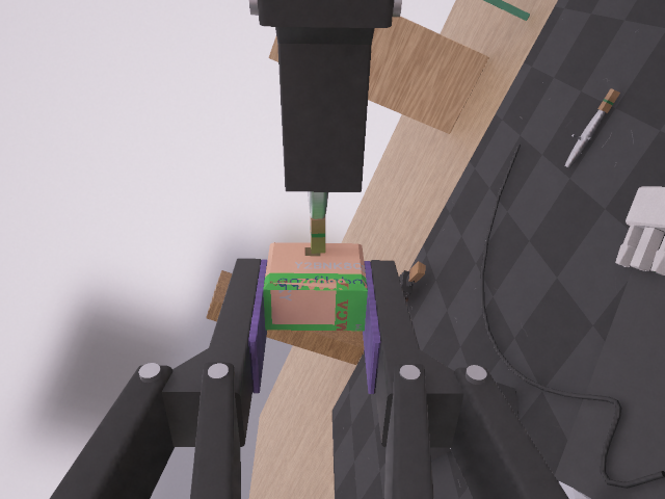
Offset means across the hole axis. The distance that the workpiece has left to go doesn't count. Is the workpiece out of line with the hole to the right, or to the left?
right
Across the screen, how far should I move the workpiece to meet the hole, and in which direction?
1.6 mm to the left
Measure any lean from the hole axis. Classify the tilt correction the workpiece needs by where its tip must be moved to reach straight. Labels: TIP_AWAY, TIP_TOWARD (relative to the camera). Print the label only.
TIP_TOWARD
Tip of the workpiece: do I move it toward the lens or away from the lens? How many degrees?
Toward the lens, 8°
